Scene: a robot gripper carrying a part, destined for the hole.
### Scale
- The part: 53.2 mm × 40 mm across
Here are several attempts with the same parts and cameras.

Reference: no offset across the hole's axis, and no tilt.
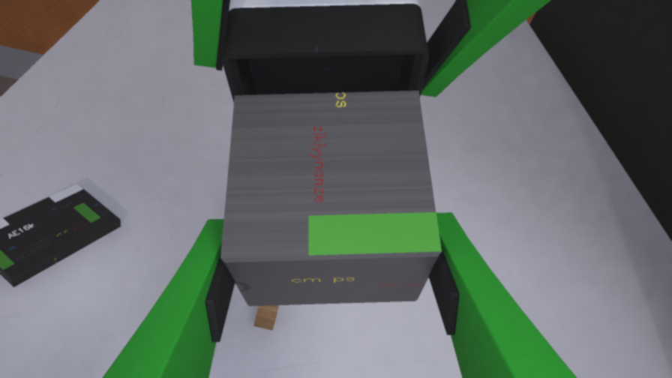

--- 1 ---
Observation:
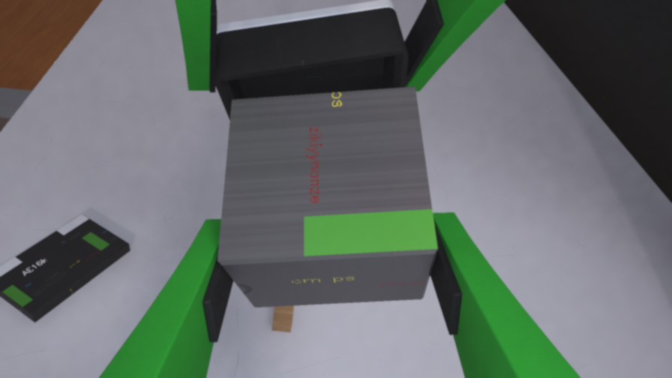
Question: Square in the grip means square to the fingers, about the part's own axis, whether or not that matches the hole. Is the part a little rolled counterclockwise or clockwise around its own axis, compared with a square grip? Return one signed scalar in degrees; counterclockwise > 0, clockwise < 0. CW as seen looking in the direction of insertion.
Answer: 4

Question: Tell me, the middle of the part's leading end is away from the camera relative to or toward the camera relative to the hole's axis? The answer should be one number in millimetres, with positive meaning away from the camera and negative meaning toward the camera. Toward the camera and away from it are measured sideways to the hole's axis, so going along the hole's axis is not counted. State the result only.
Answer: -8.2

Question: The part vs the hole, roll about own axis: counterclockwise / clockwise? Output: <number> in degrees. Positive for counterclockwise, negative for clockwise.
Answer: 1

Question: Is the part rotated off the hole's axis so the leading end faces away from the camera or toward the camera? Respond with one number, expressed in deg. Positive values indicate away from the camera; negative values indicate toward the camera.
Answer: 1

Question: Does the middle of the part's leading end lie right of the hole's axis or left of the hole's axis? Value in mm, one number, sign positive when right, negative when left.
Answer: 2.4
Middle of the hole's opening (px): [318, 111]
